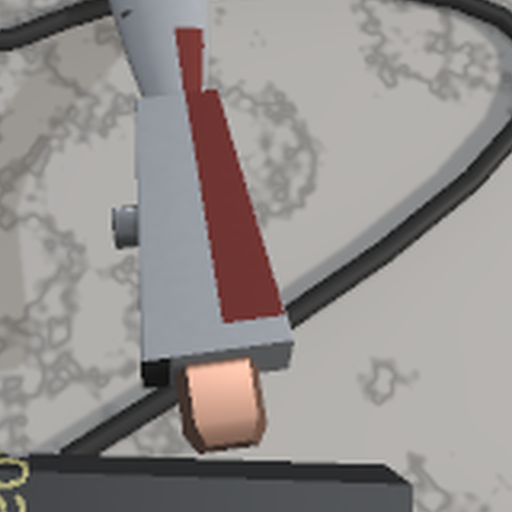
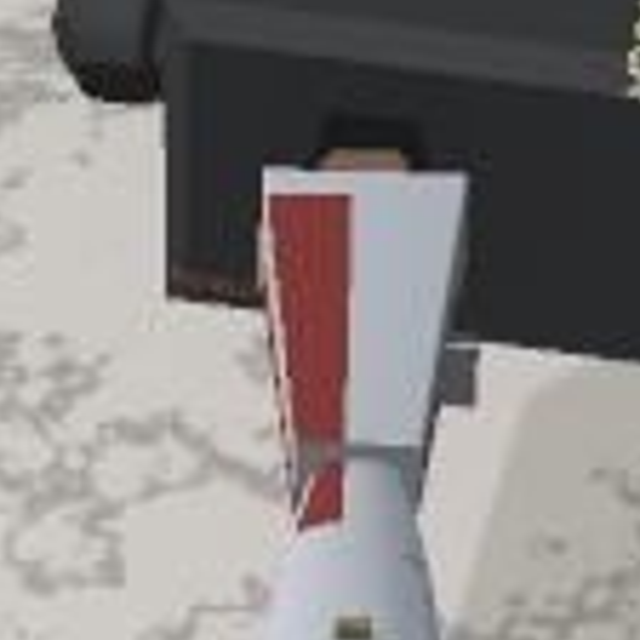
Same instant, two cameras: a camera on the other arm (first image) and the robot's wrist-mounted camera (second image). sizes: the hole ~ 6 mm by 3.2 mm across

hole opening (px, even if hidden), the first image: (228,476)
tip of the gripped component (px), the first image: (229,446)
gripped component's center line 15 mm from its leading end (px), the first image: (192,212)
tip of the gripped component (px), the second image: (365,166)
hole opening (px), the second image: (372,143)
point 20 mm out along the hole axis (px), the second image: (283,408)
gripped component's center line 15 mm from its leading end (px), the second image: (359,369)
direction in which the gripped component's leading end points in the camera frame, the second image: [-0.02, -0.59, 0.81]
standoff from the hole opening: 1.8 mm
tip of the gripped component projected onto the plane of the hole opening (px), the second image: (372,144)
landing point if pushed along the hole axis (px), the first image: (228,476)
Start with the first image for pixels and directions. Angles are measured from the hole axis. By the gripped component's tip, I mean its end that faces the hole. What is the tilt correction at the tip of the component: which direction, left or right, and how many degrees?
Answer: Left, 10.2°
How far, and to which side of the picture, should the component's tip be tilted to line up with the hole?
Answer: 10.2° to the left
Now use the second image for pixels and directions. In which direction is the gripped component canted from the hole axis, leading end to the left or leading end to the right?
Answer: left
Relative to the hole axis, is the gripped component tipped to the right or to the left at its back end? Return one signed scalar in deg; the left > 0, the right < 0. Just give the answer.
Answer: -9.9
